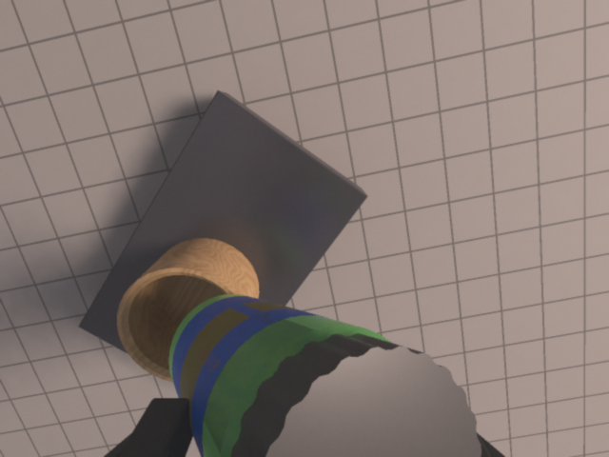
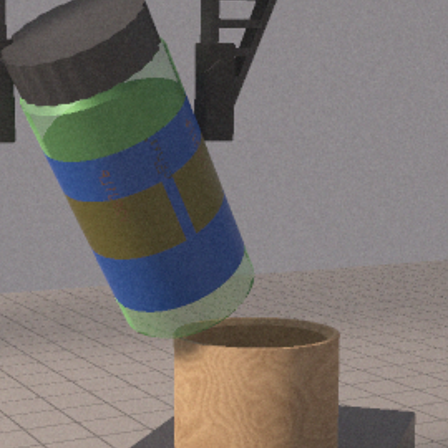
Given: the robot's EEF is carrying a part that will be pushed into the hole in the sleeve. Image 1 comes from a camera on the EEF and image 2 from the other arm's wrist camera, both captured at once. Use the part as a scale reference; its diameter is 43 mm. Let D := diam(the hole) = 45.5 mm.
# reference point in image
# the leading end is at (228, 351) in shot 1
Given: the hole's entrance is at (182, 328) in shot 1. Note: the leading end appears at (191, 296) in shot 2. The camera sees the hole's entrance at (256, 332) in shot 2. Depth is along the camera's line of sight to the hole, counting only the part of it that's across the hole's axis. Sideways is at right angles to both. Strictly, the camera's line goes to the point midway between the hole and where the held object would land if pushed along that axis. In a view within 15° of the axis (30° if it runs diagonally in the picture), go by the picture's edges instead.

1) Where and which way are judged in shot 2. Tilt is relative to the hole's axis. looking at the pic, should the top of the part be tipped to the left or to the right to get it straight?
right
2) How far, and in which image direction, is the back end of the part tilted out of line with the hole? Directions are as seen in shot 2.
18° to the left
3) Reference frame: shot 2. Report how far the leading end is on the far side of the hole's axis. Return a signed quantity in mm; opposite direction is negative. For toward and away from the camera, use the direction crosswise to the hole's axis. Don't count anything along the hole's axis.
-4.0
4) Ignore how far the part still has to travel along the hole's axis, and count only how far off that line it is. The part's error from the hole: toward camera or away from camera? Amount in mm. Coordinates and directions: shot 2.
Toward camera, 4.0 mm.
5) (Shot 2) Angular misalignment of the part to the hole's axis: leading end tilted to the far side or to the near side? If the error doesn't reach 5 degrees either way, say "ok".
far side
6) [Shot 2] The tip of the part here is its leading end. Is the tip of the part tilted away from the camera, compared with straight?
Yes
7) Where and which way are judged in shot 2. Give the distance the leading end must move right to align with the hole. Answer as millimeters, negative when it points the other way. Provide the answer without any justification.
20.7
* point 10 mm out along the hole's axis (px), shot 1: (174, 342)
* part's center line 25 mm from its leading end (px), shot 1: (248, 368)
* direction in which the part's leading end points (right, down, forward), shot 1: [-0.43, 0.08, 0.90]
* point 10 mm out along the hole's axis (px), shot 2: (256, 301)
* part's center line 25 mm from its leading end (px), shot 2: (163, 233)
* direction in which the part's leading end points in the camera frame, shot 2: [0.32, 0.75, 0.58]
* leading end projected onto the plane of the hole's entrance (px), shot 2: (191, 334)
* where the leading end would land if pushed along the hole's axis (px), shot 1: (234, 333)
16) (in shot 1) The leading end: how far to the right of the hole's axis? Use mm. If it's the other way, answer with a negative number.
19.9
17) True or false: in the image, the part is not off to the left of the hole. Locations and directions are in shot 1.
True
